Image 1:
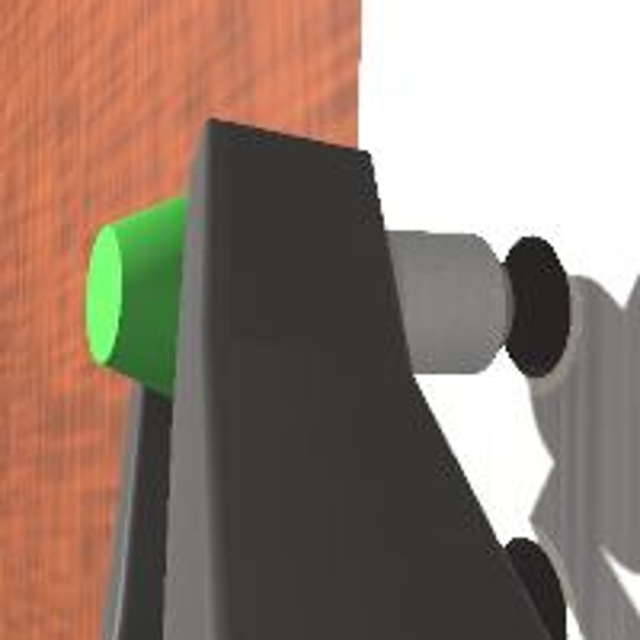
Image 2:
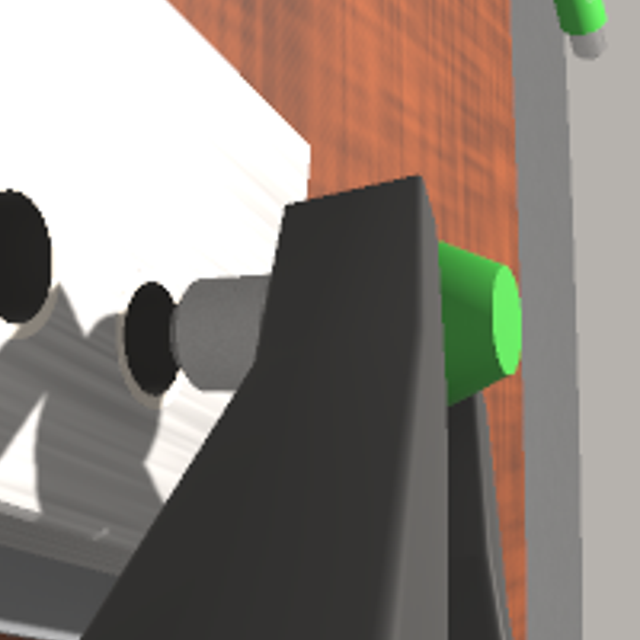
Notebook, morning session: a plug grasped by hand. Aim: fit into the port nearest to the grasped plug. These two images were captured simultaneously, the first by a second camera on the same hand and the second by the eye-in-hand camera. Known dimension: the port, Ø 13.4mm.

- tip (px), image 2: (189, 336)
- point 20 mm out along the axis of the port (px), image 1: (340, 301)
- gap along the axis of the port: 4.7 mm
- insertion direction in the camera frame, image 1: [0.93, 0.10, 0.34]
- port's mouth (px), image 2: (154, 338)

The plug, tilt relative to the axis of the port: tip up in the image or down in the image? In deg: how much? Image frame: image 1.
0 degrees
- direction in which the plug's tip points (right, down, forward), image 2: [-0.94, 0.07, 0.35]
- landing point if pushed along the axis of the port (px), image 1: (531, 304)
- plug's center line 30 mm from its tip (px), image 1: (186, 295)
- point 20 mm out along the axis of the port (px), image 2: (311, 331)
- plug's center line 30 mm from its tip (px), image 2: (439, 323)
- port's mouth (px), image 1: (532, 305)
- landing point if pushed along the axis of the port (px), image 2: (154, 337)
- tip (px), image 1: (488, 303)
